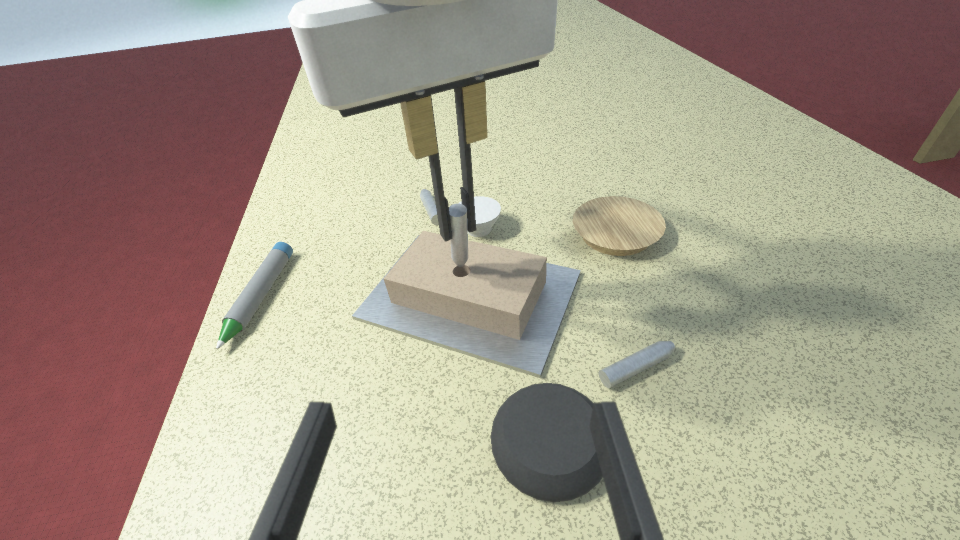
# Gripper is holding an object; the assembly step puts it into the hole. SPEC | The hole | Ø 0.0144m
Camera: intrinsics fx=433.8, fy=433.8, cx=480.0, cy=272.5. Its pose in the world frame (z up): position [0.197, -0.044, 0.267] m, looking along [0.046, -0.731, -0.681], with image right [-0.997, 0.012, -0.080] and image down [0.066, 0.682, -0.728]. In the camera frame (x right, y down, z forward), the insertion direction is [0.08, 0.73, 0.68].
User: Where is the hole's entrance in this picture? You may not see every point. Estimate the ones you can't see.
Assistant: x=461, y=270

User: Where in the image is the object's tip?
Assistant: x=460, y=263

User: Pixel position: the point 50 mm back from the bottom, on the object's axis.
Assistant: x=457, y=218

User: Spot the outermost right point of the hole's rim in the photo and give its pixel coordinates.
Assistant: x=470, y=269

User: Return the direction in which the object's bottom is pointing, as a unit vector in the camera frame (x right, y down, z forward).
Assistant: [0.00, 0.61, 0.79]

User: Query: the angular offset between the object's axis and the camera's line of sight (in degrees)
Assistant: 39°

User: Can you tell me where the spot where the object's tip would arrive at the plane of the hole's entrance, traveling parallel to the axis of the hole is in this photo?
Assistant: x=461, y=269

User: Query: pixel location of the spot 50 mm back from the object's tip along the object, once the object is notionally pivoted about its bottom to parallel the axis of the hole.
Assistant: x=452, y=211

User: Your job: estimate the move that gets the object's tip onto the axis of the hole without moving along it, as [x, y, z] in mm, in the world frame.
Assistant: [-0.2, 1.9, 0.0]

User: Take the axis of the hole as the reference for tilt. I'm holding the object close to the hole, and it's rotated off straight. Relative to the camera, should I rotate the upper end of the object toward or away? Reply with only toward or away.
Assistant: away

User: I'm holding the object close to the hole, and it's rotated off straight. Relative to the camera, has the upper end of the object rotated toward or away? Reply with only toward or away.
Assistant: toward

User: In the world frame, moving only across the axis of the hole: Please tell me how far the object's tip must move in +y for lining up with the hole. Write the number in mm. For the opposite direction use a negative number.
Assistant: 1.9
